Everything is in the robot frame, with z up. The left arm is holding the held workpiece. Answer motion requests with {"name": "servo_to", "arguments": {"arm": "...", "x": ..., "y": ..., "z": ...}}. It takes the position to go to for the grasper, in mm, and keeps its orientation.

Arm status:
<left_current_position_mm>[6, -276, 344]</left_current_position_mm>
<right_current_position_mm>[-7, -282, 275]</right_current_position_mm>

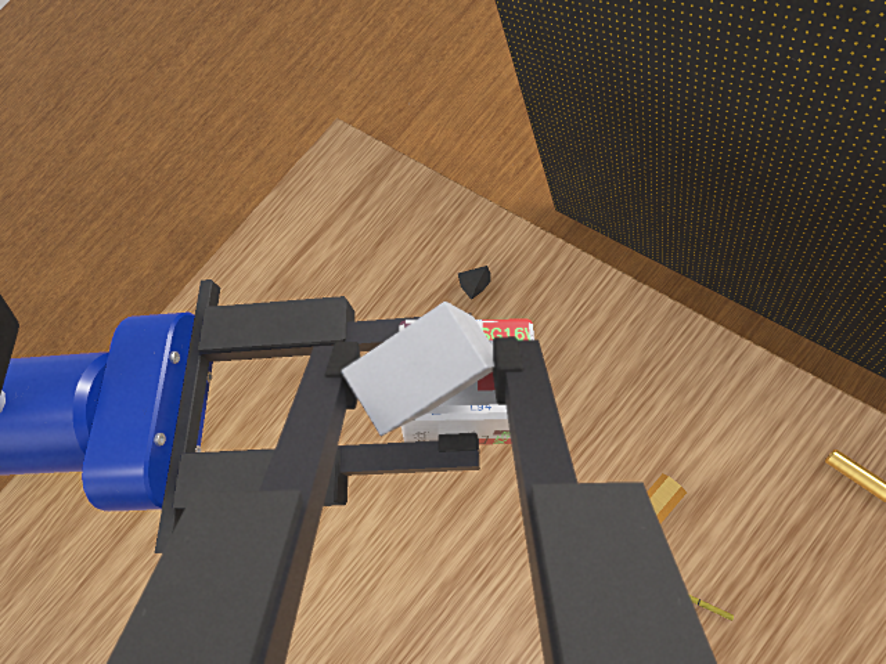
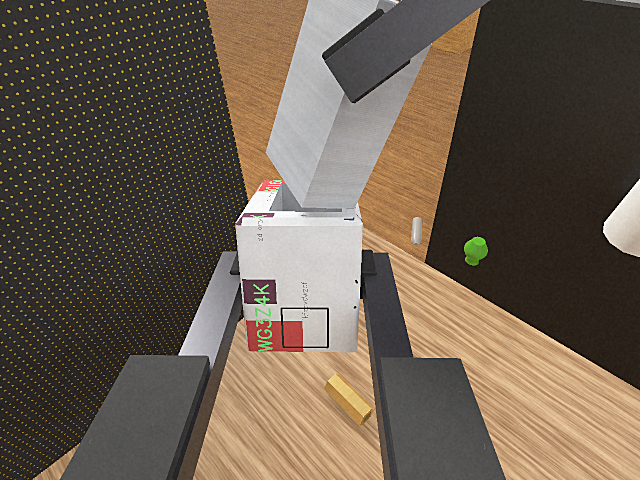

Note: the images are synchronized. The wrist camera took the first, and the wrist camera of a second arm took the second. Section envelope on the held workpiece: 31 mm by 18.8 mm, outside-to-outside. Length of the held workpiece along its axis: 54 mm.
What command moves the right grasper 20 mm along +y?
{"name": "servo_to", "arguments": {"arm": "right", "x": -7, "y": -262, "z": 275}}
